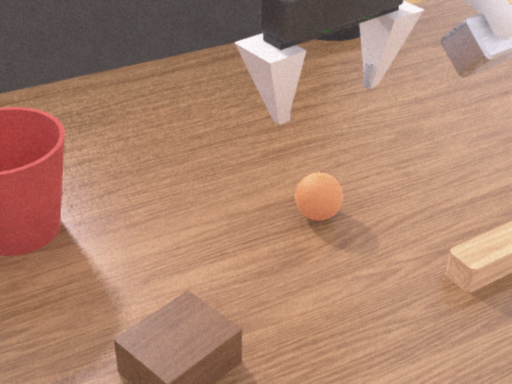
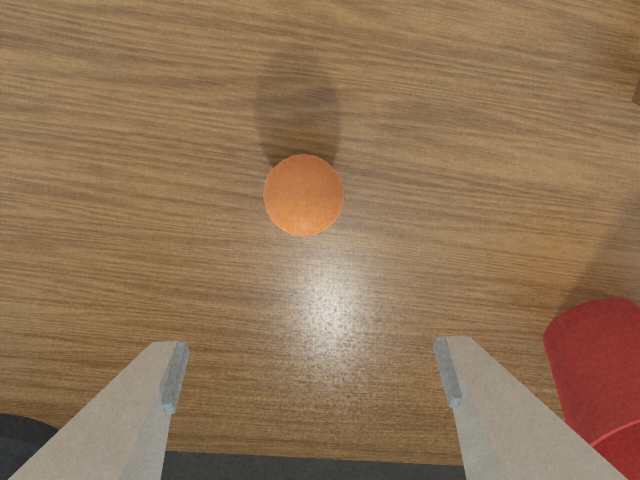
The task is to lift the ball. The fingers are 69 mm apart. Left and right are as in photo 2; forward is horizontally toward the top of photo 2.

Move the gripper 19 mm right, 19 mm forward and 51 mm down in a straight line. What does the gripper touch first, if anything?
Nothing
